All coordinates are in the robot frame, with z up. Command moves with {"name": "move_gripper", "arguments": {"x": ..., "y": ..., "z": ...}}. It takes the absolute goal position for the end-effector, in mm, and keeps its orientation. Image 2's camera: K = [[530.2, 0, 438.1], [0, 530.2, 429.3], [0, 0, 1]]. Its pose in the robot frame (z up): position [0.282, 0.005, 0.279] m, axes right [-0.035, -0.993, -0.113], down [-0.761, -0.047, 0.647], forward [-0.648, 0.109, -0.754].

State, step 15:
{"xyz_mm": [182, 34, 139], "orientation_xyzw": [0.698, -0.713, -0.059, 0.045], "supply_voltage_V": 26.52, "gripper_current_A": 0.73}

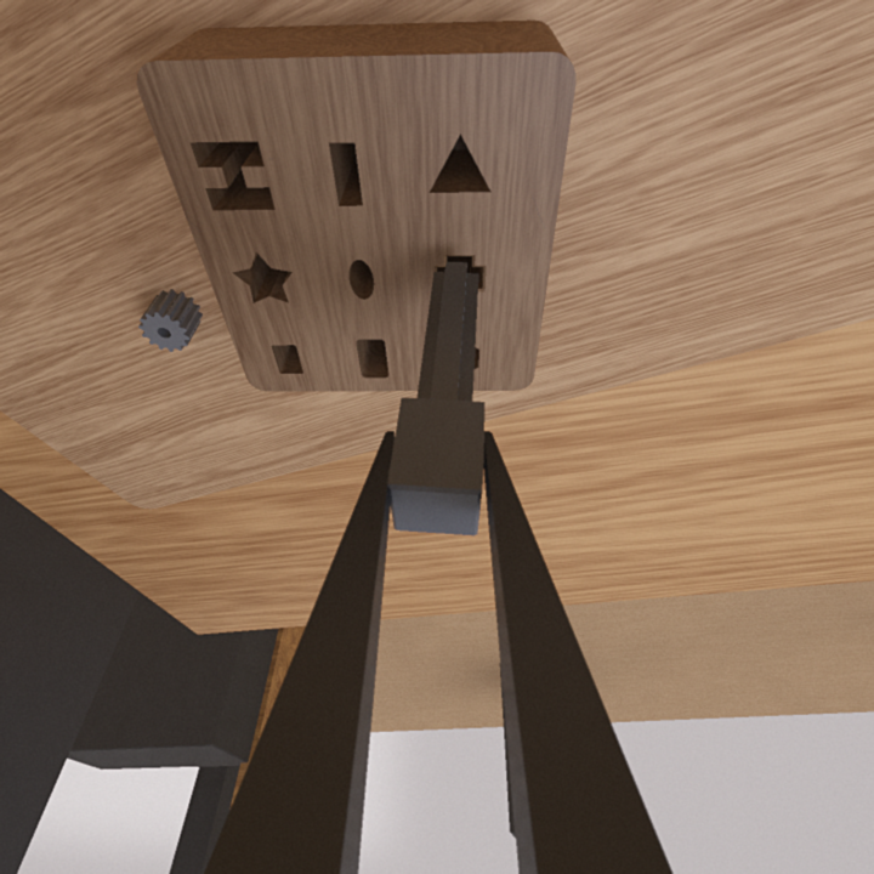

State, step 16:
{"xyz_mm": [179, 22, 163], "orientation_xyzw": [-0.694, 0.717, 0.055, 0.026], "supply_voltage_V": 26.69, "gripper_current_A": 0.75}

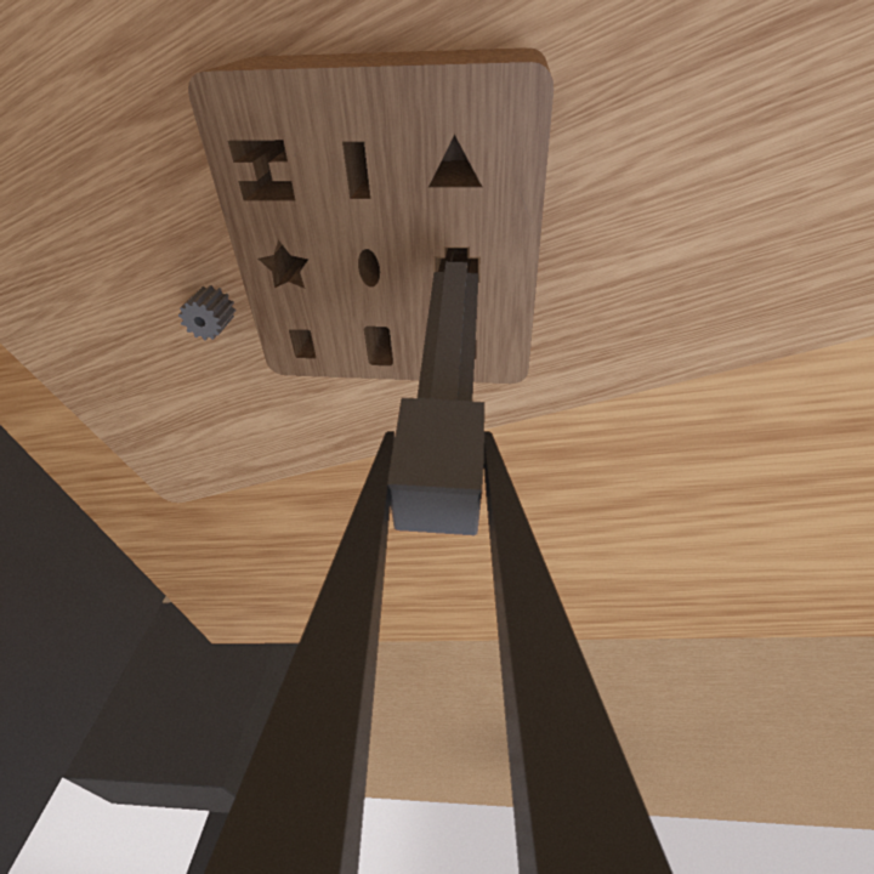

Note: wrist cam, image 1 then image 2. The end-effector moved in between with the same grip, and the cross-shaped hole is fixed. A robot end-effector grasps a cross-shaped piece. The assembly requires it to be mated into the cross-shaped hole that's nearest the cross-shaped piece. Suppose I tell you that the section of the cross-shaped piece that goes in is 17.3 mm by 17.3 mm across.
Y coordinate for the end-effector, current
22 mm
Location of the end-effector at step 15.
[182, 34, 139]
